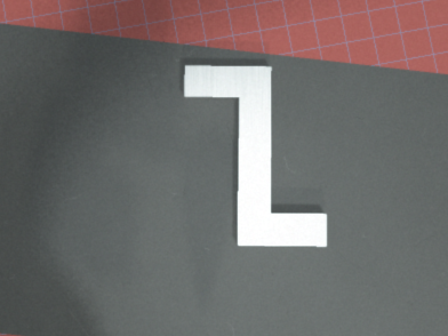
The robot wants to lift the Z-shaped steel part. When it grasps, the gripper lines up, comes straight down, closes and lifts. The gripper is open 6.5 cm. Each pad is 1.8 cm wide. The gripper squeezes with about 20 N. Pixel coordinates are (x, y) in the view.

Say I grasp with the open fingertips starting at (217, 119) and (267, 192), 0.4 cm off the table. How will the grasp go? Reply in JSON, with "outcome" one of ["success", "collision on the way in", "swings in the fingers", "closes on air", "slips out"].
{"outcome": "collision on the way in"}
